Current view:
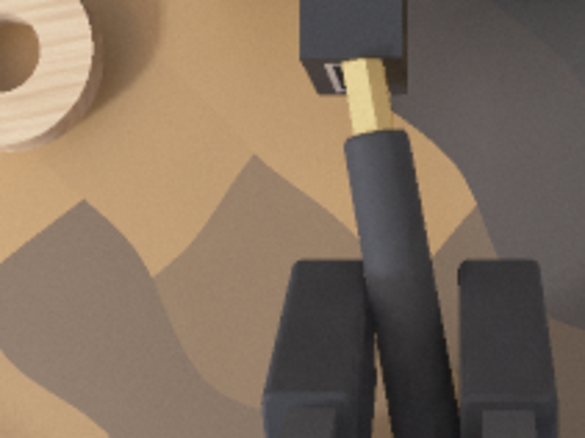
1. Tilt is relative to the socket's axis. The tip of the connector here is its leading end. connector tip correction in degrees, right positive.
10
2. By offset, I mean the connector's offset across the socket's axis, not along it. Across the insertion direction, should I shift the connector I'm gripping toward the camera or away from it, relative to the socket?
I should shift it away from the camera.
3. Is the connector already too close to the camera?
Yes
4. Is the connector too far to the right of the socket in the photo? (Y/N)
Y
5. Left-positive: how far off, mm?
-1.0 mm
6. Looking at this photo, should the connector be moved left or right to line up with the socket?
It should be moved left.
